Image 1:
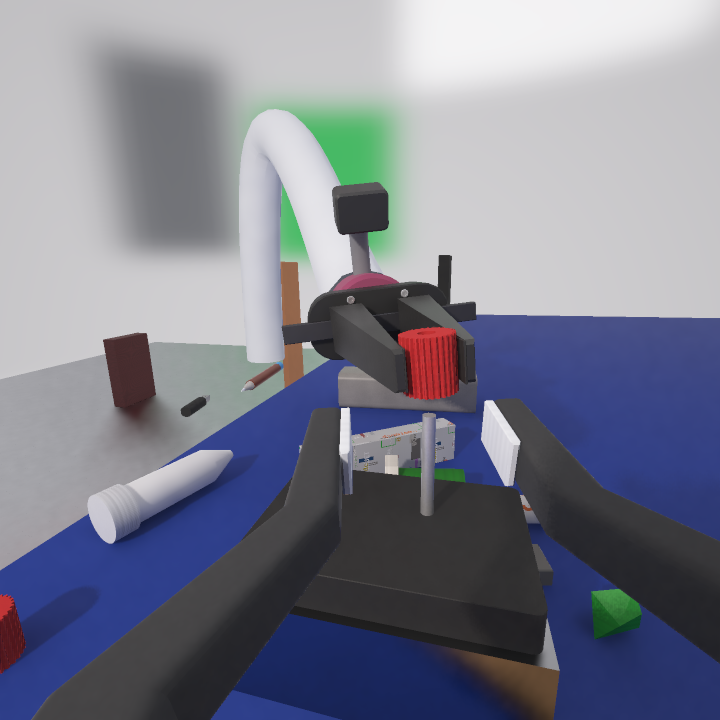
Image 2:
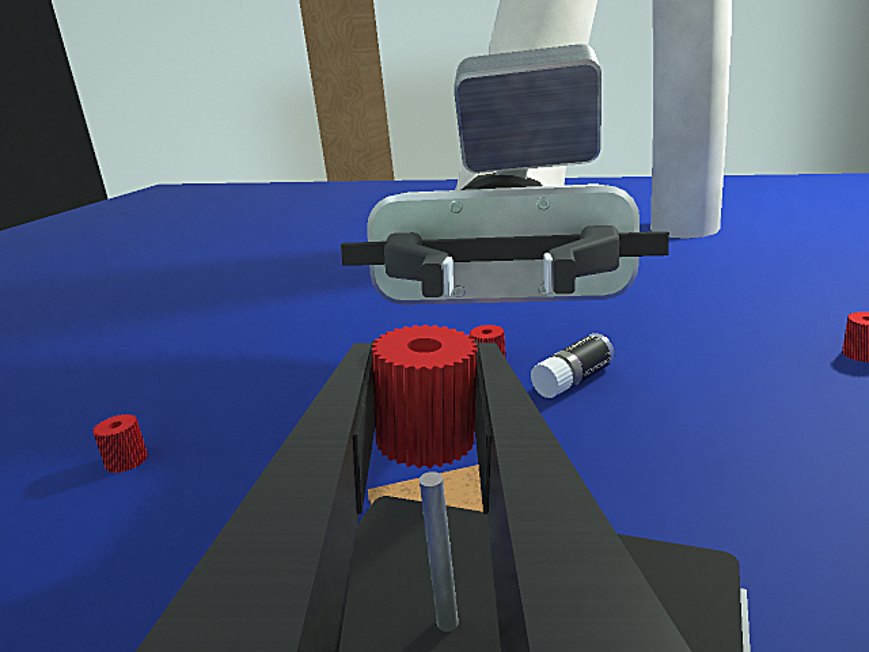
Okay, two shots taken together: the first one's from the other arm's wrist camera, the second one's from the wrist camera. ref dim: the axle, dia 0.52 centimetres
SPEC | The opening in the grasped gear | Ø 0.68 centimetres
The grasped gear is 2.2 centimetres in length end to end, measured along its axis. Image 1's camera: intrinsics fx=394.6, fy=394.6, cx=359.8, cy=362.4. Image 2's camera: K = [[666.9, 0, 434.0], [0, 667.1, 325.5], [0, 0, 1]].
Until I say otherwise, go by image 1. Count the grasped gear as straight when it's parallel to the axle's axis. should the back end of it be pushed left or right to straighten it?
right
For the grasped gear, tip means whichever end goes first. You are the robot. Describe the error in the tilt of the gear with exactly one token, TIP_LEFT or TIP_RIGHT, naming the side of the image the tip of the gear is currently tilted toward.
TIP_RIGHT
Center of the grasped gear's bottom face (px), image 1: [430, 390]
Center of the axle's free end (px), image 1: [429, 415]
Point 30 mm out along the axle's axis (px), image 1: [431, 337]
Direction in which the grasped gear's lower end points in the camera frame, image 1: [0.11, 0.96, 0.24]
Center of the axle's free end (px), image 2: [430, 478]
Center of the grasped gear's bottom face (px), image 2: [425, 439]
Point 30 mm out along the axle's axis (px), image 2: [416, 353]
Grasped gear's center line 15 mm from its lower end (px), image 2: [424, 375]
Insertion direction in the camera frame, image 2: [0.09, 0.92, 0.39]
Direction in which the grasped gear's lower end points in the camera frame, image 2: [0.00, 0.92, 0.39]
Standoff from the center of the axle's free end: 10 mm
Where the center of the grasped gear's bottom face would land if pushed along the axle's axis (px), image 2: [429, 478]
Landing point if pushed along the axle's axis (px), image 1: [430, 415]
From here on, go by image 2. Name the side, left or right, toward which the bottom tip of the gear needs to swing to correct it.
right
